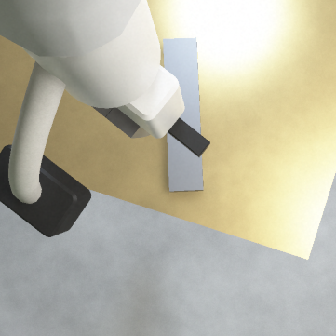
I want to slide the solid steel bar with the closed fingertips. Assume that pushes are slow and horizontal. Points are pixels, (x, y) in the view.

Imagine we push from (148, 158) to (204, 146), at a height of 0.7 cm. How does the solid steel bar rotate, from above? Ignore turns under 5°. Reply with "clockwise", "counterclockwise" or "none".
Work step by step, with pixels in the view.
In the view, it goes mostly right.
The center of mass is at (183, 115).
The push's line passes below the center of mass.
Pushing right, below the center of mass, turns it counterclockwise.
Answer: counterclockwise
